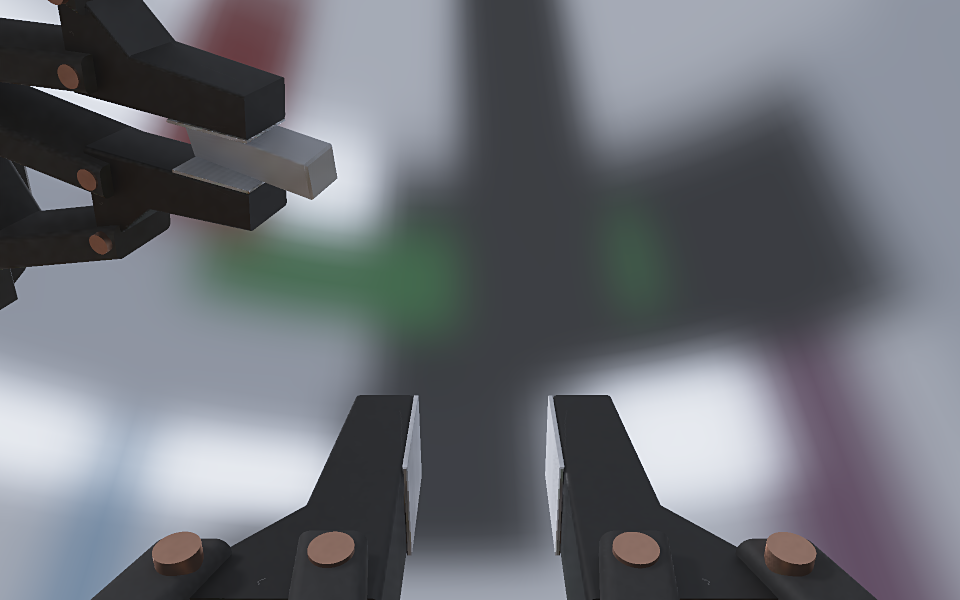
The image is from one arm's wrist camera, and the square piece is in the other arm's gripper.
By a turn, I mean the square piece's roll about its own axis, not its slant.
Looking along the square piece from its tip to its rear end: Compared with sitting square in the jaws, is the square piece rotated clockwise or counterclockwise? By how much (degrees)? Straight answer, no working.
Counterclockwise, 13°

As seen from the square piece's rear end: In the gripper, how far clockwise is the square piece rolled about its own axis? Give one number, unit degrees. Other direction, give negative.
13

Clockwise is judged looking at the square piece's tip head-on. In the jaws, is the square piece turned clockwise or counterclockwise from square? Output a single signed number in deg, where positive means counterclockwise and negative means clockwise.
13

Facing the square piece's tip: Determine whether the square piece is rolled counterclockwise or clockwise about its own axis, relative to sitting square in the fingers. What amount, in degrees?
Counterclockwise, 13°
